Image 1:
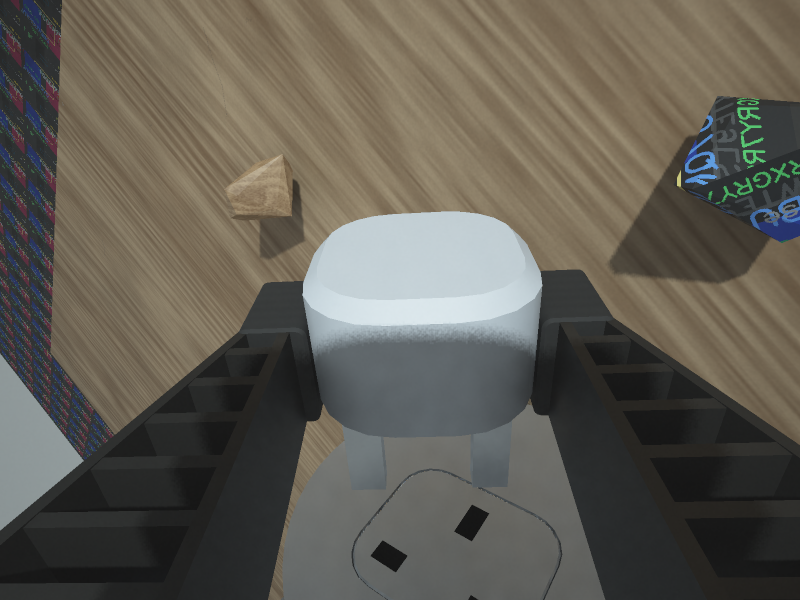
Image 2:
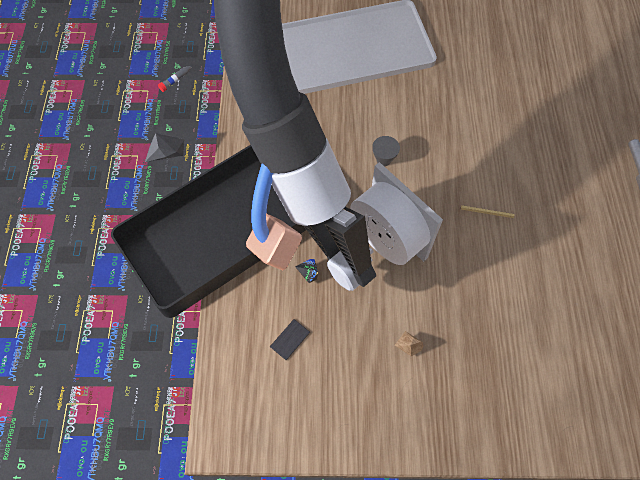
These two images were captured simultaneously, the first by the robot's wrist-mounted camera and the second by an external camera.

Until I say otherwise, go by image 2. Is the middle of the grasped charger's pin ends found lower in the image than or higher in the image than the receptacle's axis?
lower

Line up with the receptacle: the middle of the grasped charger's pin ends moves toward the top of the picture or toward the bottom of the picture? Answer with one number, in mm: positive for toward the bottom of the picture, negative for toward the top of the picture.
-8

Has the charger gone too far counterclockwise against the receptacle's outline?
Yes

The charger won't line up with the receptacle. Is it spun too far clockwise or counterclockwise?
It's spun 34° too far counterclockwise.

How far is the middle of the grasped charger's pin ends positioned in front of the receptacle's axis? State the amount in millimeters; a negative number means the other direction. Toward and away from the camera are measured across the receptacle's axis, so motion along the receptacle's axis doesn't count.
0

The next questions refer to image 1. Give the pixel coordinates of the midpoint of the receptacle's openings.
(455, 547)

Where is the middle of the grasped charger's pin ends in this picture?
(427, 443)

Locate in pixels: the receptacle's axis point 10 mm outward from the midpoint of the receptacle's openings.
(455, 517)

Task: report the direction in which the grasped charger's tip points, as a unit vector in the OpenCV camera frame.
[0.06, 0.86, 0.50]

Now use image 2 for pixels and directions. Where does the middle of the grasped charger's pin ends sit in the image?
(368, 252)

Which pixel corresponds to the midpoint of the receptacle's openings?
(380, 232)

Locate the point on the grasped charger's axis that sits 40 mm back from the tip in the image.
(340, 275)

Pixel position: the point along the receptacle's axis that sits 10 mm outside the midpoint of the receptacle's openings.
(373, 238)

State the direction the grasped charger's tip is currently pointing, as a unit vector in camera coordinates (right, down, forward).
[0.75, -0.61, 0.27]

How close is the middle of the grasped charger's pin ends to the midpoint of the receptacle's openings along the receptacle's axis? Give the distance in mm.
26 mm

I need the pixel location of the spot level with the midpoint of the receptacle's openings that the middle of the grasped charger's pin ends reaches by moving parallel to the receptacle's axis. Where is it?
(385, 237)

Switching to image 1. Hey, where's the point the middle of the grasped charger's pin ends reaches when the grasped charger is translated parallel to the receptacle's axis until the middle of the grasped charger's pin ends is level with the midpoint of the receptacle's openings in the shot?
(430, 525)
